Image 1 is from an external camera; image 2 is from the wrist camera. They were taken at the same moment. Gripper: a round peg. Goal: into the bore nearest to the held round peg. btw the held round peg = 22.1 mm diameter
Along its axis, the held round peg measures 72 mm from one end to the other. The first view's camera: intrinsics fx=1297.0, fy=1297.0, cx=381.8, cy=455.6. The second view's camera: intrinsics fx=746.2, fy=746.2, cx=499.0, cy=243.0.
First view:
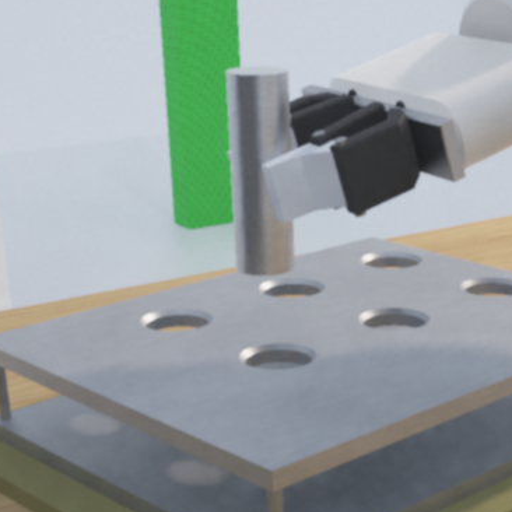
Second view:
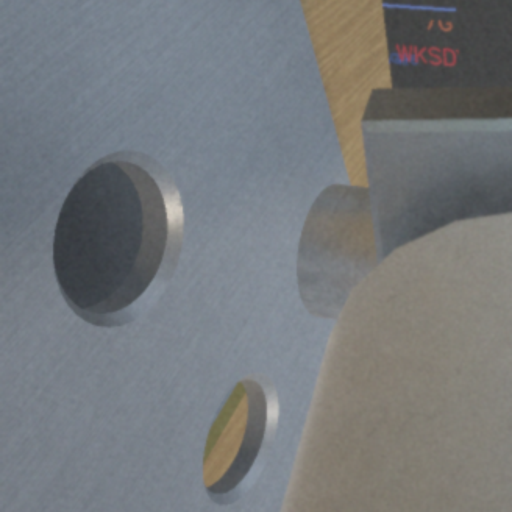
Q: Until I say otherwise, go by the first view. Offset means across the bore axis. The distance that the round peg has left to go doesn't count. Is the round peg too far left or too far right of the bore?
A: left
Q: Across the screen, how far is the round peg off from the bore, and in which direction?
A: 3.5 mm to the left
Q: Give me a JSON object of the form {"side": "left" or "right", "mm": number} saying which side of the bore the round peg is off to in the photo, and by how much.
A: {"side": "left", "mm": 3.5}
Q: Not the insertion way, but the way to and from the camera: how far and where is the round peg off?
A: 2.9 mm too close to the camera
